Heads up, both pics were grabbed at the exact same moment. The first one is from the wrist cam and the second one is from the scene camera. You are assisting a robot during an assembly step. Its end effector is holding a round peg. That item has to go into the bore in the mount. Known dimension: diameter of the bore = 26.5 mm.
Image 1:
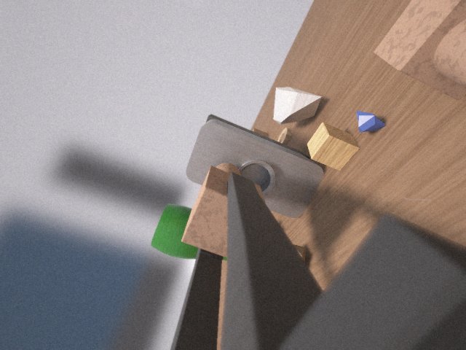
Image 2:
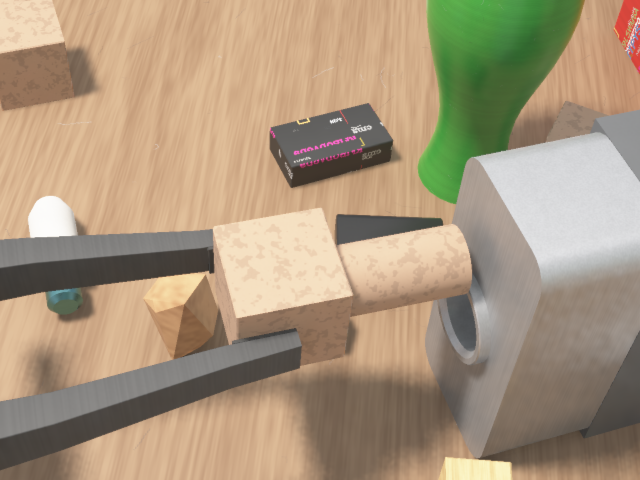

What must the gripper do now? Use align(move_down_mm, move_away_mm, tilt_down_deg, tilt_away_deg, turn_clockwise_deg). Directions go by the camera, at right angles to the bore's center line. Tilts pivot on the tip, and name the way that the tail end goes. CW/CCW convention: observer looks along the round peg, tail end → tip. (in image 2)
align(18.1, 17.9, 2, -2, 0)
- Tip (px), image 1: (226, 176)
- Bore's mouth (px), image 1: (255, 180)
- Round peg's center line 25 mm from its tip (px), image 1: (225, 187)
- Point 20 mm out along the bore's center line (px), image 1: (258, 188)
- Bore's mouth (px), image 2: (456, 315)
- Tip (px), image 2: (457, 259)
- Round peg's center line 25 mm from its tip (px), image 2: (385, 273)
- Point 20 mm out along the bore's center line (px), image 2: (402, 328)
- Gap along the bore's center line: 2 mm
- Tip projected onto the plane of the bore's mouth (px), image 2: (462, 258)
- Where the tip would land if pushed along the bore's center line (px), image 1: (226, 175)
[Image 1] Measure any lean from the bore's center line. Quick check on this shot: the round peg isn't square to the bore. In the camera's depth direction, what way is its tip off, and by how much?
Toward the camera, 2°
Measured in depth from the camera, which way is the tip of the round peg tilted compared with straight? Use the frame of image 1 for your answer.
Toward the camera
